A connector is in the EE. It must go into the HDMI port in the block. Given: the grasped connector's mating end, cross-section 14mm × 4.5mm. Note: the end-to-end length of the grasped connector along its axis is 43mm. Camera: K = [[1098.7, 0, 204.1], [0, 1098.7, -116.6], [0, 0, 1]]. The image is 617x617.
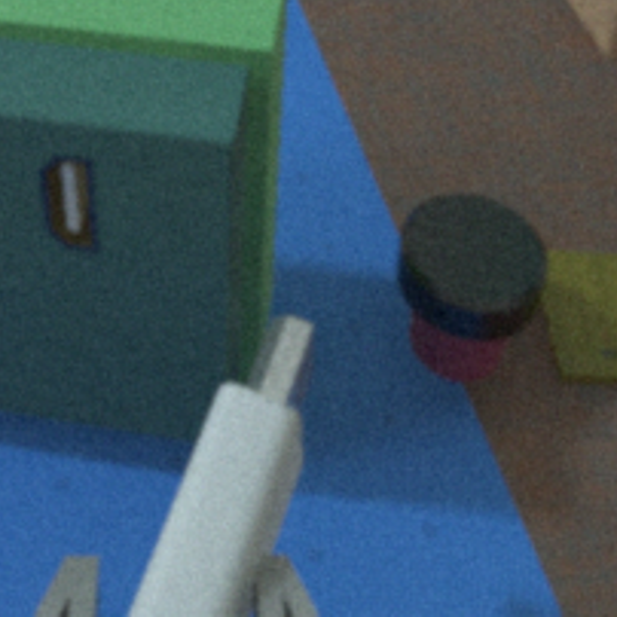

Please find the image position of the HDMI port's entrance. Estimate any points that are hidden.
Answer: (68, 203)
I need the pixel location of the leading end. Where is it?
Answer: (293, 342)
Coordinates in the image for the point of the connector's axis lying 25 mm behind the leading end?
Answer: (203, 586)
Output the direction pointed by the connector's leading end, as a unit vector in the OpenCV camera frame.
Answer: [0.39, -0.68, 0.62]
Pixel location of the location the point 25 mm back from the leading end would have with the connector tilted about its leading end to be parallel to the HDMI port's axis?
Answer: (266, 582)
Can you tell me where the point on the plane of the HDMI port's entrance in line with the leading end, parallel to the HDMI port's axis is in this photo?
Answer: (303, 259)
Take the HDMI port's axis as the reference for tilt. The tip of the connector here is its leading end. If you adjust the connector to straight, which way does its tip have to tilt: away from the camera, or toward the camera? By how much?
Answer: Away from the camera, 16 degrees
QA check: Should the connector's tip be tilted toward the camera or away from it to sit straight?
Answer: The tip should be tilted 16° away from the camera.
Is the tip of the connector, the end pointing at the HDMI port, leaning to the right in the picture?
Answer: Yes
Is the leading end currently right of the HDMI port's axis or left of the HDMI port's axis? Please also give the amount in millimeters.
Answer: right, 28.7 mm
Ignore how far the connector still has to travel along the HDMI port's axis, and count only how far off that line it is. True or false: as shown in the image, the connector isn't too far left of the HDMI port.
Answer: True
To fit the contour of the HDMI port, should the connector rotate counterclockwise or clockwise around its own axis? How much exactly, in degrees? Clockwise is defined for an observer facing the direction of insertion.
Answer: 0°
